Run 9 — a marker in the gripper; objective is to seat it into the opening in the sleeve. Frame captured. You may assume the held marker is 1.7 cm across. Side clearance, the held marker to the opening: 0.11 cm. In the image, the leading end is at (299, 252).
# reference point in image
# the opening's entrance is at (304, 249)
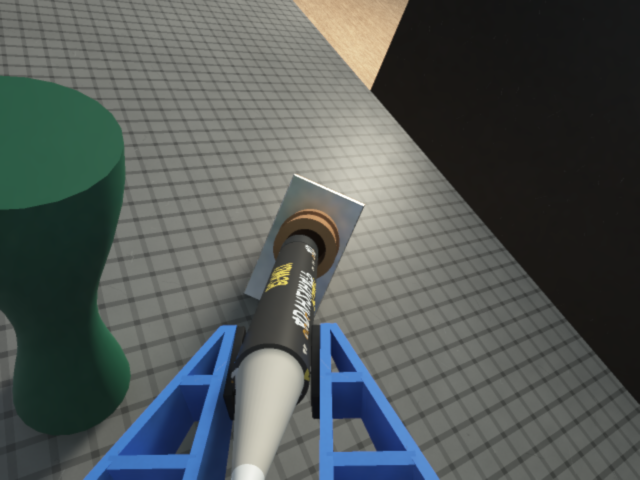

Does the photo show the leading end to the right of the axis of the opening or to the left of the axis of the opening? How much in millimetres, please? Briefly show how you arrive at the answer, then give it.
Leading end at (299, 252), opening at (304, 249)
Gap along the axis ≈ 1.1 mm
Pushed straight in, it lands at (299, 252)
Its miss has a component of 5.2 px left
Scale that way ≈ 2.2 px/mm
Offset = 5.2 / 2.2 = 2.4 mm
Final answer: Left, 2.4 mm
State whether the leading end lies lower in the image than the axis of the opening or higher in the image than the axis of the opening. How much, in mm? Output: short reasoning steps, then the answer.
Leading end at (299, 252), opening at (304, 249)
Gap along the axis ≈ 1.1 mm
Pushed straight in, it lands at (299, 252)
Its miss has a component of 2.5 px toward the bottom of the picture
Scale that way ≈ 2.18 px/mm
Offset = 2.5 / 2.18 = 1.1 mm
Final answer: Lower, 1.1 mm
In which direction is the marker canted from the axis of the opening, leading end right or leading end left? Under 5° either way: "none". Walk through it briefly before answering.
Leading end at (299, 252)
50 mm back along its center line: (290, 291)
If it were straight, that would be at (288, 273)
The difference has a component of 1.8 px right
At about 2.97 px/mm, that's 1.8 / 2.97 = 0.6 mm
Its back end leans asin(0.6 / 50) = 1° that way, so its leading end points left
Final answer: none
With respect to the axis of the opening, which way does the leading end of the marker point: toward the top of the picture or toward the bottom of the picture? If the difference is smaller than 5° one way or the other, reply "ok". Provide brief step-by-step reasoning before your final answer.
Leading end at (299, 252)
50 mm back along its center line: (290, 291)
If it were straight, that would be at (288, 273)
The difference has a component of 18.4 px toward the bottom of the picture
At about 2.92 px/mm, that's 18.4 / 2.92 = 6.3 mm
Its back end leans asin(6.3 / 50) = 7° that way, so its leading end points toward the top of the picture
Final answer: Up
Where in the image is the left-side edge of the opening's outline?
(283, 249)
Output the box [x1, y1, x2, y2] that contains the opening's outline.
[283, 228, 325, 270]
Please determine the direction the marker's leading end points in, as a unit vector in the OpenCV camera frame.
[0.01, -0.24, 0.97]
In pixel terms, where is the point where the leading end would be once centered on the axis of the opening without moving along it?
(304, 250)
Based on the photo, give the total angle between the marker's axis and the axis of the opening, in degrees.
7°
